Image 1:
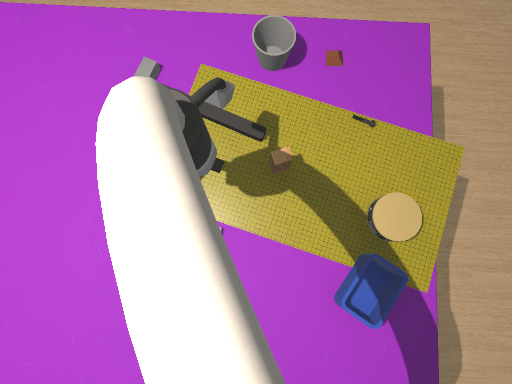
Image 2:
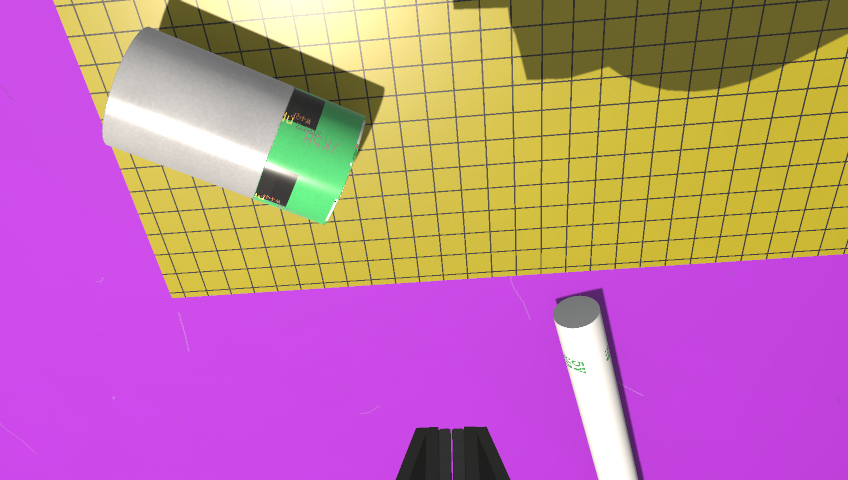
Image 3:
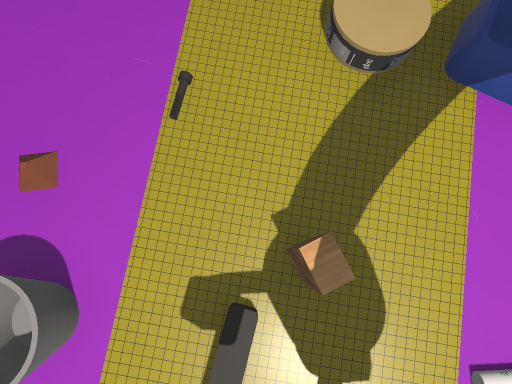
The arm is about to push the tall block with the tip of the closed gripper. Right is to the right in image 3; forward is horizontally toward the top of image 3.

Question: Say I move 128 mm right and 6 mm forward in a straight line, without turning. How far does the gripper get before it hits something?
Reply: All the way
